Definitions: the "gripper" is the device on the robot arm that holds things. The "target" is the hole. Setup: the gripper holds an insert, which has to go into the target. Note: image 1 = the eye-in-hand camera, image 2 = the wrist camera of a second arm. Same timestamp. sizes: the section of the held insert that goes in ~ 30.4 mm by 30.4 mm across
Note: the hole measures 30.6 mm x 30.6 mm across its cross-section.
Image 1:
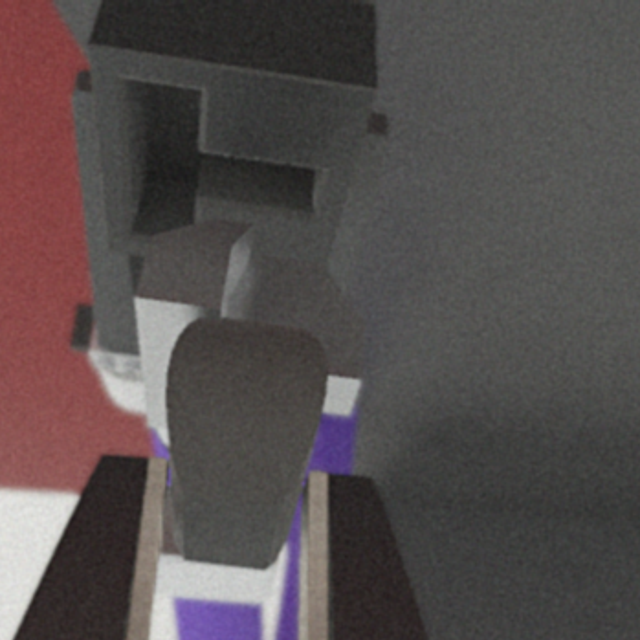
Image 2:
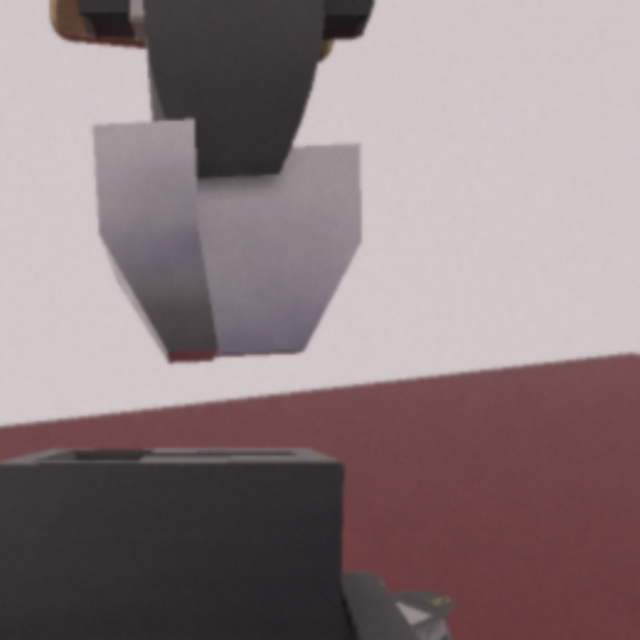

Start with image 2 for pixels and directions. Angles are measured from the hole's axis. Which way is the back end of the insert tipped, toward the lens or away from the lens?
Away from the lens
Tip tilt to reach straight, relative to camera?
2° away from the camera.
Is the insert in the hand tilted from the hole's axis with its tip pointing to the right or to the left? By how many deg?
2 degrees right
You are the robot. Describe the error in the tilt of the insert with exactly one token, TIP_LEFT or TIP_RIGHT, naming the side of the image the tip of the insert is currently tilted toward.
TIP_RIGHT
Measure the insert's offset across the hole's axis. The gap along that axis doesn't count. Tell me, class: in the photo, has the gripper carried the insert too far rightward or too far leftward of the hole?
It has carried it too far rightward.
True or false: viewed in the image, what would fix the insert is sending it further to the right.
False
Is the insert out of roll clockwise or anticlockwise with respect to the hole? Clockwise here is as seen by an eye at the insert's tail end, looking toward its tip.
Anticlockwise
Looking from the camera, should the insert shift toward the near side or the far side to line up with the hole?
Far side
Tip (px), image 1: [265, 267]
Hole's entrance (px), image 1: [223, 182]
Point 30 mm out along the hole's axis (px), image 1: [203, 331]
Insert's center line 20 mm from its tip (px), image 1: [251, 368]
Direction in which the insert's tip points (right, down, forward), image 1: [0.10, -0.84, 0.53]
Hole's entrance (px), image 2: [173, 454]
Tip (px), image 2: [235, 355]
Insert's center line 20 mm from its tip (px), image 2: [229, 186]
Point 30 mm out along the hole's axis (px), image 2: [170, 215]
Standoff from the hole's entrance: 12.5 mm
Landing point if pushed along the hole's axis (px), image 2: [235, 455]
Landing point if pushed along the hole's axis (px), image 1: [270, 210]
